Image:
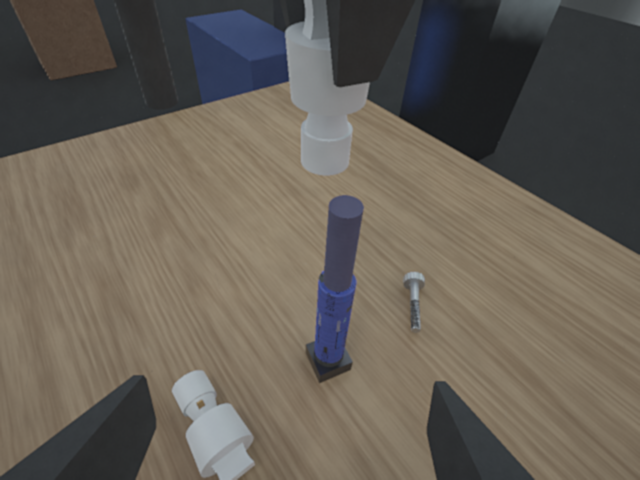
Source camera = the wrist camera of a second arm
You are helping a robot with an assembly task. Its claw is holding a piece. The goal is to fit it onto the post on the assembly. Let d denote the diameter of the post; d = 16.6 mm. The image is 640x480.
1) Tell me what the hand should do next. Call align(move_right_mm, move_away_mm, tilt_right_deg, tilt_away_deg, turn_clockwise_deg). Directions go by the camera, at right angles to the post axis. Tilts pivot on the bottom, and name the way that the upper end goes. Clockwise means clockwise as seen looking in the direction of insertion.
align(12.0, -20.5, 0, 0, 0)
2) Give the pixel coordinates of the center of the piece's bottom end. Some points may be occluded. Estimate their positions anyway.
(324, 161)
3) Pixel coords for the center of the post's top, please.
(346, 206)
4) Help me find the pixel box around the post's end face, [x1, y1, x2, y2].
[328, 195, 363, 218]
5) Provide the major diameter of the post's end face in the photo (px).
35
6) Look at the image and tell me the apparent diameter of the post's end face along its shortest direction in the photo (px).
23
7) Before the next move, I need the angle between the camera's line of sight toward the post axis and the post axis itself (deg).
50
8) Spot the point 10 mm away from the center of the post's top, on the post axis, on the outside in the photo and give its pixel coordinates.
(348, 189)
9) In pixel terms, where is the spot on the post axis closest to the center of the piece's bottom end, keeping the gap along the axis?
(348, 189)
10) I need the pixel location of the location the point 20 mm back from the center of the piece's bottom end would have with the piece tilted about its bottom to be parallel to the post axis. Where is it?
(327, 124)
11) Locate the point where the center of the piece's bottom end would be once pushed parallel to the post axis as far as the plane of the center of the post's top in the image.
(324, 178)
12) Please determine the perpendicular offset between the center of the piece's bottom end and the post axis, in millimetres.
24
